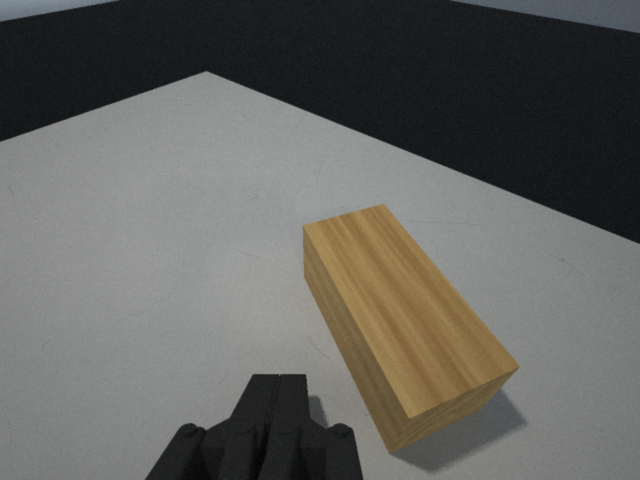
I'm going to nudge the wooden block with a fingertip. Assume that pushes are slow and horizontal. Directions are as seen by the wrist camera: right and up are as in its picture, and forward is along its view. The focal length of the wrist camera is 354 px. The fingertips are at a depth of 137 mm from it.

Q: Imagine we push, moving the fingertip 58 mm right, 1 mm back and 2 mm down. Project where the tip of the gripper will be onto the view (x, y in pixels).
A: (429, 399)

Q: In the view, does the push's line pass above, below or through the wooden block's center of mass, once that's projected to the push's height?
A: Below it

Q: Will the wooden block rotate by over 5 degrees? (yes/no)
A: yes
